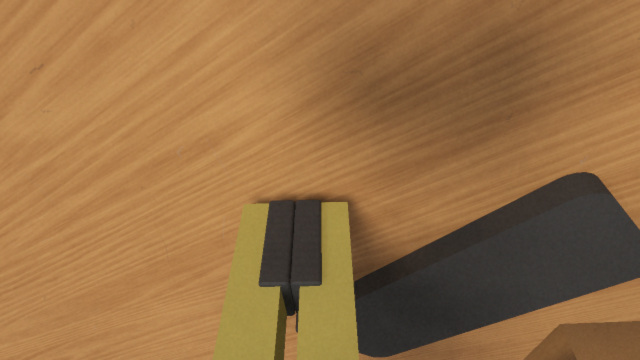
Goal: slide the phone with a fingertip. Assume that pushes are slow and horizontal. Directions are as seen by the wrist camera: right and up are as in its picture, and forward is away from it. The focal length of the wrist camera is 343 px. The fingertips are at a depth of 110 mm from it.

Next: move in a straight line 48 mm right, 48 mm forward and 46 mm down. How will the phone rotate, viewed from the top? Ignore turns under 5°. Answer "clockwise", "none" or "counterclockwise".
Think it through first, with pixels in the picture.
The push goes from (297, 219) to (409, 307).
In the picture, it goes mostly right.
The center of mass is at (448, 294).
The push's line passes below the center of mass.
Pushing right, below the center of mass, turns it counterclockwise.
Answer: counterclockwise

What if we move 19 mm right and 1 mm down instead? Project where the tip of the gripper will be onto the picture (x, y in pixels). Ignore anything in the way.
(356, 222)

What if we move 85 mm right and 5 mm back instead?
(575, 221)
